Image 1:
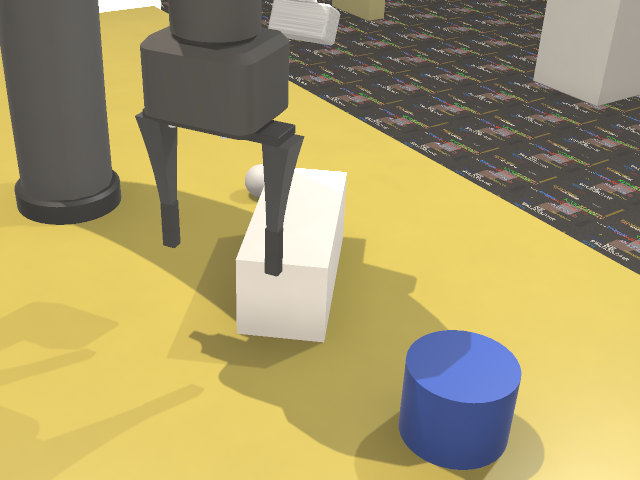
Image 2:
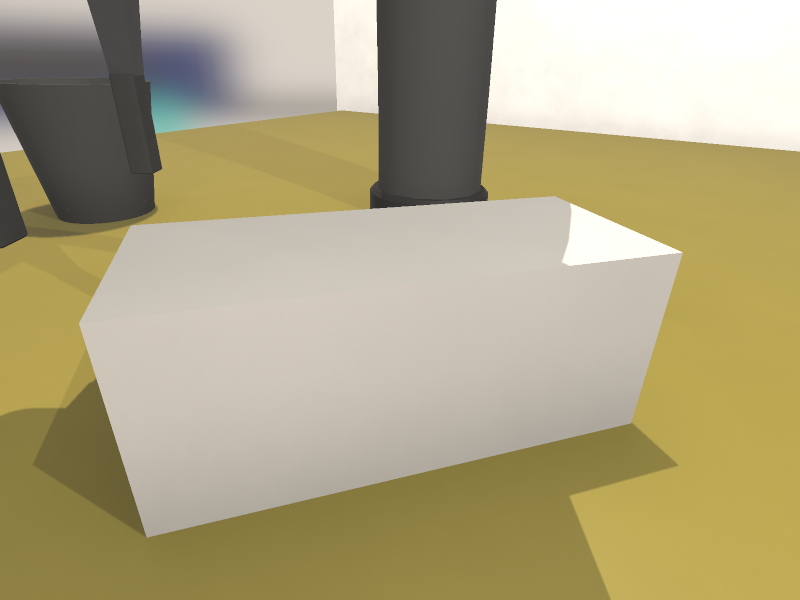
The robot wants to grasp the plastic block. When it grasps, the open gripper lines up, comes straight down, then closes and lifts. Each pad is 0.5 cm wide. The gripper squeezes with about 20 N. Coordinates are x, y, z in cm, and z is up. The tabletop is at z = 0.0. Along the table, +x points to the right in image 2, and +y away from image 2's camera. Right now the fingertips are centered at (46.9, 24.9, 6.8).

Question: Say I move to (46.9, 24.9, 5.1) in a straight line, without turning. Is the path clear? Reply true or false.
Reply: true
